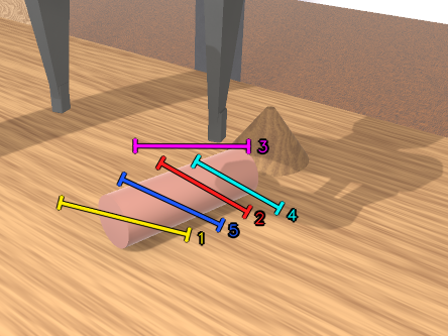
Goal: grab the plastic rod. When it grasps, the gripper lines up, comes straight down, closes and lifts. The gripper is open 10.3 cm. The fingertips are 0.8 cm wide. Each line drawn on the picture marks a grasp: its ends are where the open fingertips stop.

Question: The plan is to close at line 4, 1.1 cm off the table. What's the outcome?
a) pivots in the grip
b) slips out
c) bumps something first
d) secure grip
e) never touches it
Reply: d
